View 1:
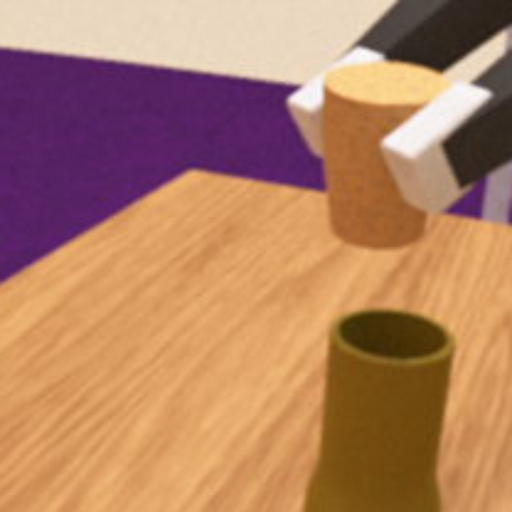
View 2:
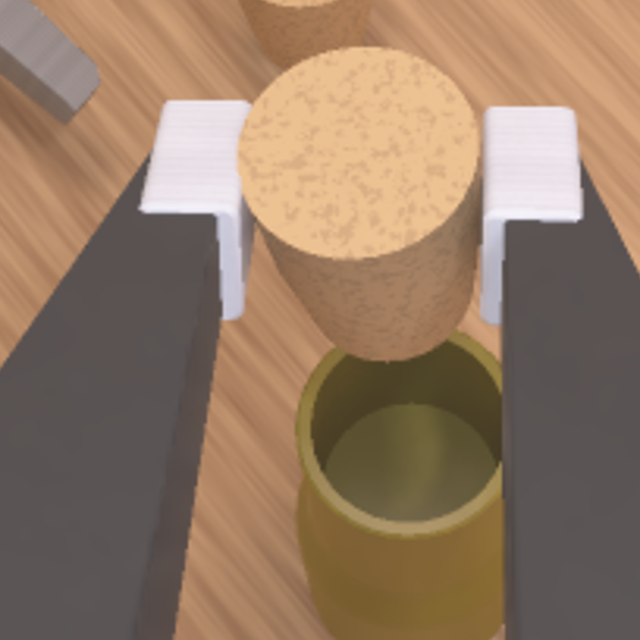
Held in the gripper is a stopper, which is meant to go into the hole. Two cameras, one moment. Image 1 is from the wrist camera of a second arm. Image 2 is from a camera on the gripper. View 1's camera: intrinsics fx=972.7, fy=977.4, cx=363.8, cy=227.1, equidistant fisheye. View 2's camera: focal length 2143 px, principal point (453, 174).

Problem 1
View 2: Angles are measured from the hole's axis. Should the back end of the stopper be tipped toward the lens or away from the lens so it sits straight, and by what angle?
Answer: Toward the lens, 6.4°
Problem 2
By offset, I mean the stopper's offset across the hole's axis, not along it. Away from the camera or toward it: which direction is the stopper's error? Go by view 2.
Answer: Away from the camera.
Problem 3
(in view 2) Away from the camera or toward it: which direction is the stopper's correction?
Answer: Toward the camera.
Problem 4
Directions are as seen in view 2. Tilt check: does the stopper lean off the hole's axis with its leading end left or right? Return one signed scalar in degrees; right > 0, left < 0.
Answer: 4.9
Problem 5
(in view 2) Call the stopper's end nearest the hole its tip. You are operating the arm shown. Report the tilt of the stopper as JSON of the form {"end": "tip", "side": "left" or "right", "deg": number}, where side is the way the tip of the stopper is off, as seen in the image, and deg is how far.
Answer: {"end": "tip", "side": "right", "deg": 4.9}
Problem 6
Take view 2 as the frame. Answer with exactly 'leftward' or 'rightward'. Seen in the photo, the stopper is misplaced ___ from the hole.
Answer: leftward
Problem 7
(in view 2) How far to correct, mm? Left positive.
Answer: -1.3 mm
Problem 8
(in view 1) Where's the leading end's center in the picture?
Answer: (377, 227)
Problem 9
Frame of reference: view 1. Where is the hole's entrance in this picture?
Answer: (392, 333)
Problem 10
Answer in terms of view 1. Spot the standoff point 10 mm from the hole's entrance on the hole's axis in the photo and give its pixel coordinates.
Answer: (398, 282)
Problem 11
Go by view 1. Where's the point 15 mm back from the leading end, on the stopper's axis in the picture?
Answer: (382, 144)
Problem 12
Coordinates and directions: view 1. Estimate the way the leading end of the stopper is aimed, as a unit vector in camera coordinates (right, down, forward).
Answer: [-0.06, 0.89, 0.46]
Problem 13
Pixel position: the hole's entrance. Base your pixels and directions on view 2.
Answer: (409, 425)
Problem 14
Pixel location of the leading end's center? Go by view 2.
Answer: (389, 284)
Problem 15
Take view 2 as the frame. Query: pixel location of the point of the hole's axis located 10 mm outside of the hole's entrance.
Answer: (408, 397)
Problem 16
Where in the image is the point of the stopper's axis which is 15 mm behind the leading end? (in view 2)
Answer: (371, 209)
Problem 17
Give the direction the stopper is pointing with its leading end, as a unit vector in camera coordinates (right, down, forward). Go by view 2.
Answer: [0.08, 0.48, 0.87]
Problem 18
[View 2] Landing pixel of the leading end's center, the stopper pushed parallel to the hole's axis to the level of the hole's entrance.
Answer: (393, 356)
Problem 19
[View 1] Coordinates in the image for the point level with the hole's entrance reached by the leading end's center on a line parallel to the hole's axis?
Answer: (364, 344)
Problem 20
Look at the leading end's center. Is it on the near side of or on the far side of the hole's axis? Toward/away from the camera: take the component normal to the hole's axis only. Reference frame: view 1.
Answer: Near side
